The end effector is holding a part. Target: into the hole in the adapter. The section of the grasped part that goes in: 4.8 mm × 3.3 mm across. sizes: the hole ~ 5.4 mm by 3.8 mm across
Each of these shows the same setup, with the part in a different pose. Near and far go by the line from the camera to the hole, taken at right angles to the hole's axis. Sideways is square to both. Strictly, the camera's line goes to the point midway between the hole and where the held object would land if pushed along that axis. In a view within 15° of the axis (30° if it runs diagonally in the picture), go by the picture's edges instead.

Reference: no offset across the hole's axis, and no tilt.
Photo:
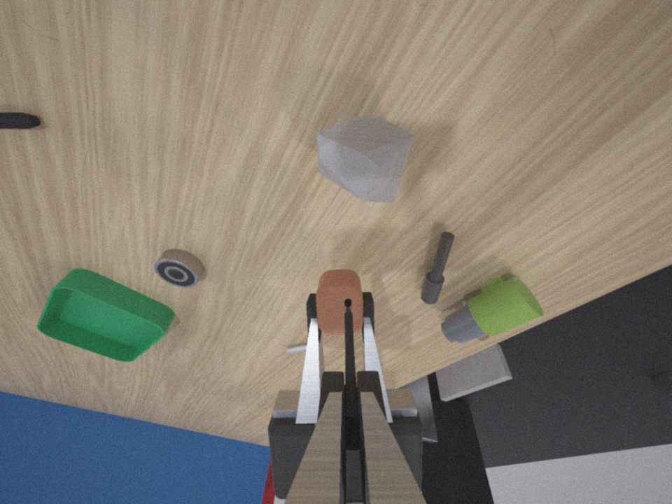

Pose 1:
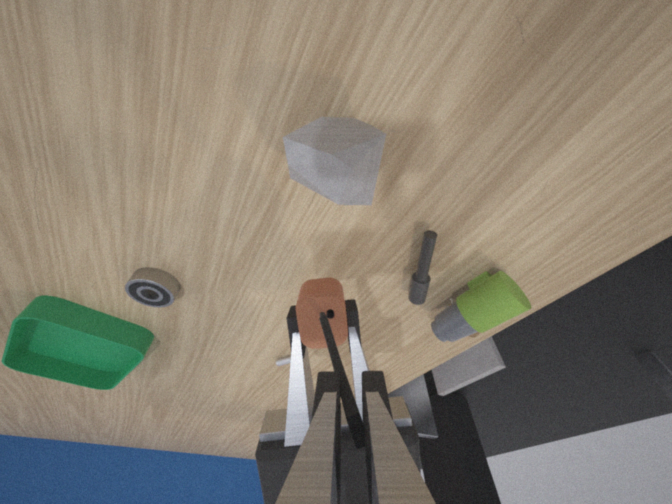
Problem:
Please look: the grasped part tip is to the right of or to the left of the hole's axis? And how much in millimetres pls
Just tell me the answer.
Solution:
left, 4.2 mm
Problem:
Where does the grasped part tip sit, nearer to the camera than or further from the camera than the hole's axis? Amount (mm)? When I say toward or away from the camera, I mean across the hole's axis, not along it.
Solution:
further, 0.4 mm

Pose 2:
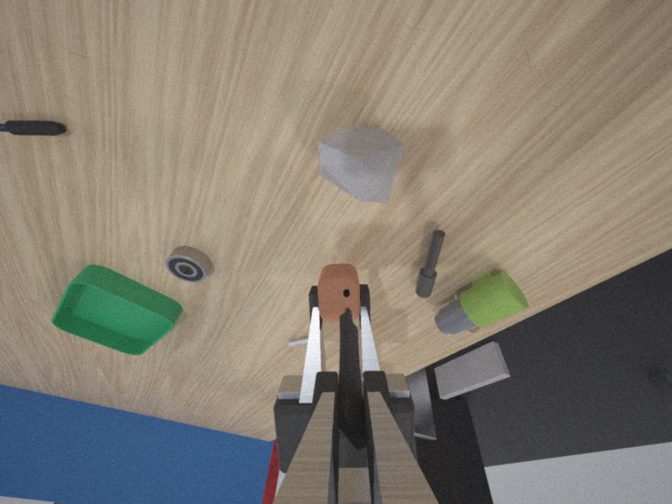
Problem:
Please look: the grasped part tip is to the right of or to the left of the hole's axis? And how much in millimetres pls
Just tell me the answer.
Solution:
right, 0.8 mm
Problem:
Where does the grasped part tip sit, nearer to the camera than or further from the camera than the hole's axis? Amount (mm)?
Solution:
nearer, 1.5 mm

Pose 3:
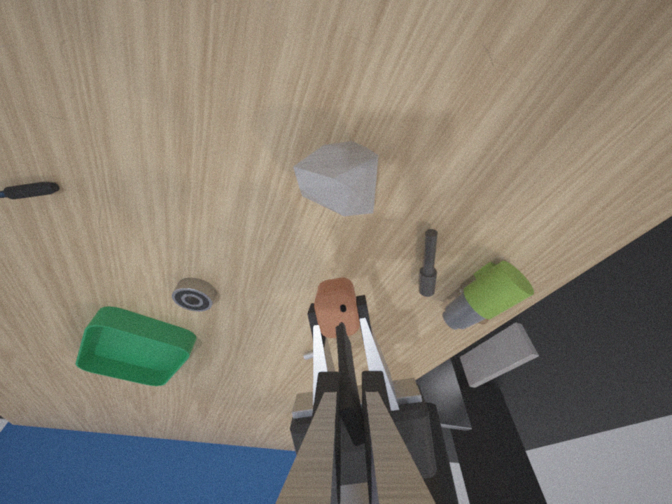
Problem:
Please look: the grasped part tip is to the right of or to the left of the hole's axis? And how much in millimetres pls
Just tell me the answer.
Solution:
left, 0.5 mm
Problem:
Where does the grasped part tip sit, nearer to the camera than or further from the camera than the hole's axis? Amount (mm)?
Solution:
nearer, 3.3 mm

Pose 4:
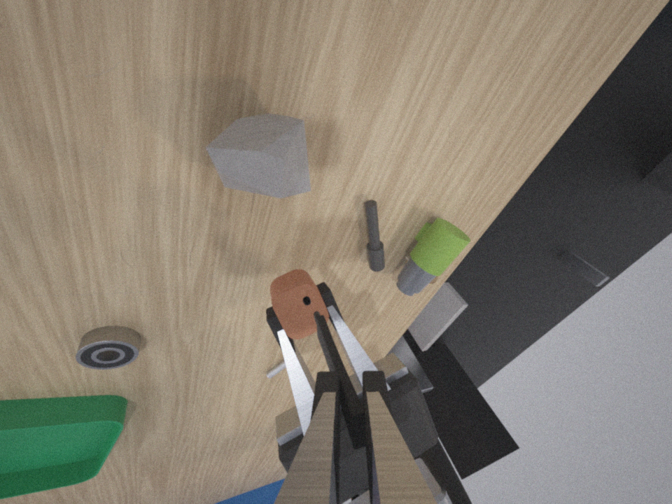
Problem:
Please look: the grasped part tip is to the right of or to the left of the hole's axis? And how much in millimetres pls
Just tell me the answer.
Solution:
right, 1.6 mm
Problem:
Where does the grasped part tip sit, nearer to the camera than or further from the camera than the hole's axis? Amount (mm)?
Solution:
further, 5.4 mm

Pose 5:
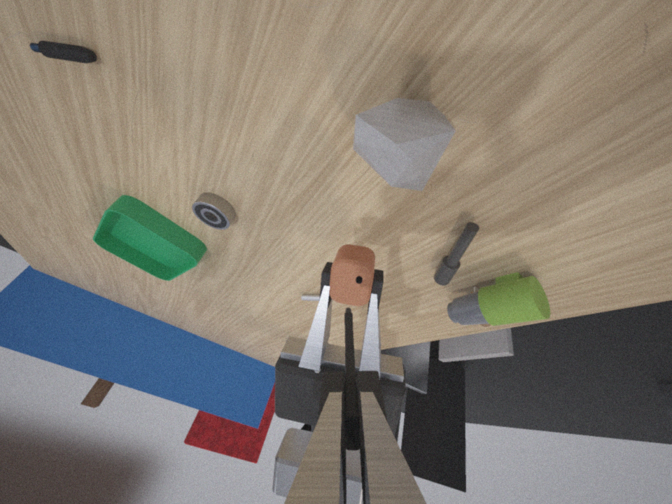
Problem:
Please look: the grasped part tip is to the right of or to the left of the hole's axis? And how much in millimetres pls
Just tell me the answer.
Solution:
left, 2.5 mm
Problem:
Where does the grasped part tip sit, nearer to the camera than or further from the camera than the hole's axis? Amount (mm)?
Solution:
further, 3.5 mm
